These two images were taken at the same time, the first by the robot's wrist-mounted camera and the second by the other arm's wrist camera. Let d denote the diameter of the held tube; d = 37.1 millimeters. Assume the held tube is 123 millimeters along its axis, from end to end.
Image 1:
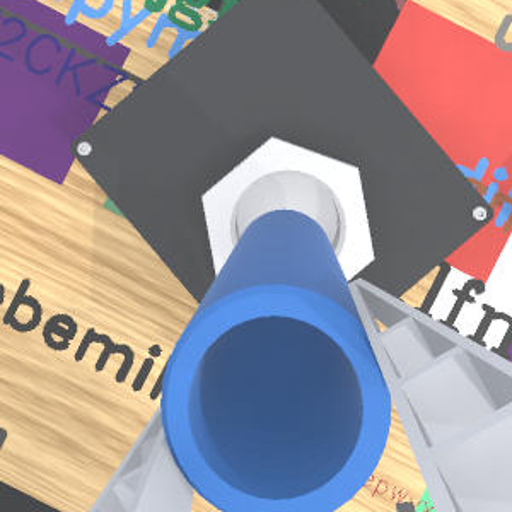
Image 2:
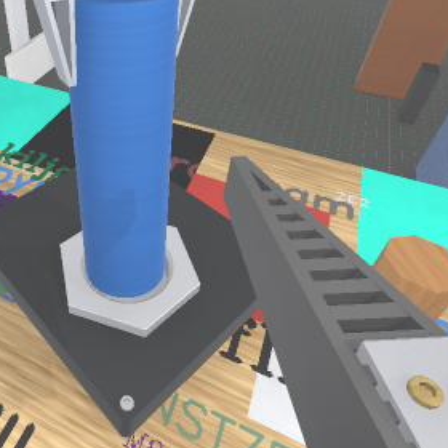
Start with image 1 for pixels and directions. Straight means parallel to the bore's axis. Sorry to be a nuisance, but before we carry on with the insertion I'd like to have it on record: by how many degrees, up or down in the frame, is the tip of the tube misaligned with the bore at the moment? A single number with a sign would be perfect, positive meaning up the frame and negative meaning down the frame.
-5.4°
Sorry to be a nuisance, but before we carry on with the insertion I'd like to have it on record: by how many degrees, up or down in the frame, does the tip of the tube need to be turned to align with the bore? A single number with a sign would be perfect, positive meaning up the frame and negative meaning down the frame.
+5.4°
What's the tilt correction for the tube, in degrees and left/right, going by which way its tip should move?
1.9° left
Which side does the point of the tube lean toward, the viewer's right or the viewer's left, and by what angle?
The viewer's right, 1.9°
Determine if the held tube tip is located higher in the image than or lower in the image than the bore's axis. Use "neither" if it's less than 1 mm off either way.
lower
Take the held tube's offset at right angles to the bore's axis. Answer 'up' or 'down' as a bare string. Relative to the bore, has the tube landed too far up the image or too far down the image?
down
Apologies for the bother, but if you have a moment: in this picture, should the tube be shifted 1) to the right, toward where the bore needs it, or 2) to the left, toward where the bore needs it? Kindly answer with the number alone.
1
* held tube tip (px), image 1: (284, 258)
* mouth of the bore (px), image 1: (288, 228)
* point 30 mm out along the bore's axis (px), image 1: (290, 247)
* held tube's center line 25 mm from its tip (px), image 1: (283, 272)
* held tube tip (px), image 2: (124, 266)
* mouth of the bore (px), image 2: (126, 262)
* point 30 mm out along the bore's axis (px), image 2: (128, 221)
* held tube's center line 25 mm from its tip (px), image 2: (123, 226)
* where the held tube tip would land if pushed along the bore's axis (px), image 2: (124, 278)
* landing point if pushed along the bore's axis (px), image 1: (283, 251)
